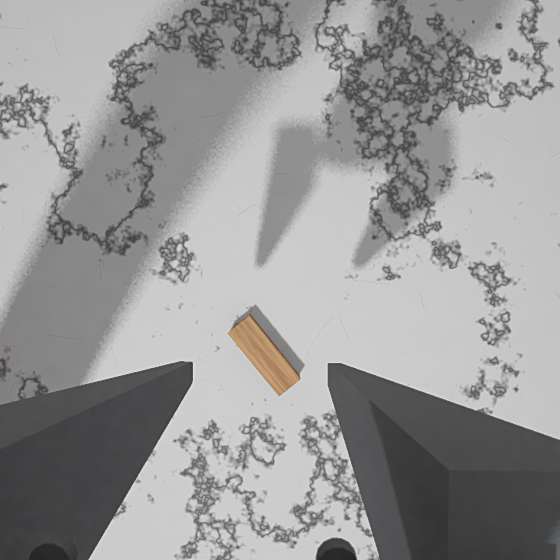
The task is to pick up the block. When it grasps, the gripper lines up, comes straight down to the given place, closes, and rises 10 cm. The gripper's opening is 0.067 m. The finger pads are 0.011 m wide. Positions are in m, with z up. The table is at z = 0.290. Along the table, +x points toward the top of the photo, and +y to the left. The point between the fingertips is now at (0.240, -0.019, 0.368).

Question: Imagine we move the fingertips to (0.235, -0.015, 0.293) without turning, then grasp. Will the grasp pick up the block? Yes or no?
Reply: Yes

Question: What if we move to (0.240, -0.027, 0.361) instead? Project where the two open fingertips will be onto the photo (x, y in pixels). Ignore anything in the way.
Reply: (212, 367) and (340, 368)

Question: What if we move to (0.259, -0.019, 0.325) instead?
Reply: (214, 321) and (316, 322)

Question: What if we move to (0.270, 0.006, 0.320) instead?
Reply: (178, 303) and (277, 304)

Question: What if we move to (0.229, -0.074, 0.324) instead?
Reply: (298, 364) and (399, 365)
